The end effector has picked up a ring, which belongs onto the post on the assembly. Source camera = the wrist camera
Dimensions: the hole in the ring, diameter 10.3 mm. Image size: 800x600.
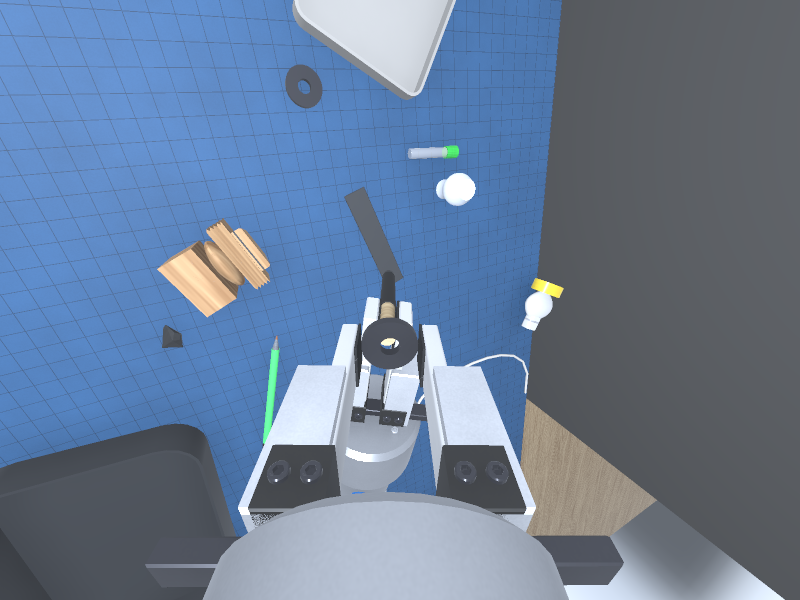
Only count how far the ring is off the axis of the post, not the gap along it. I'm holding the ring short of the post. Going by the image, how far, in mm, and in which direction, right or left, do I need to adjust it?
1.5 mm, left

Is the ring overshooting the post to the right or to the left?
right

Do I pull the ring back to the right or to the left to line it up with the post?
left

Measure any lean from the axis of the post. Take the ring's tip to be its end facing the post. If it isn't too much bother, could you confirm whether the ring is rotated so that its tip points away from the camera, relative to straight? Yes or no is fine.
No

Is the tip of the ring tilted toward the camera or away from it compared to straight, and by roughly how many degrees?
Toward the camera, 5°

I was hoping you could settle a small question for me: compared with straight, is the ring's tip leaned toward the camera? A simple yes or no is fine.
Yes
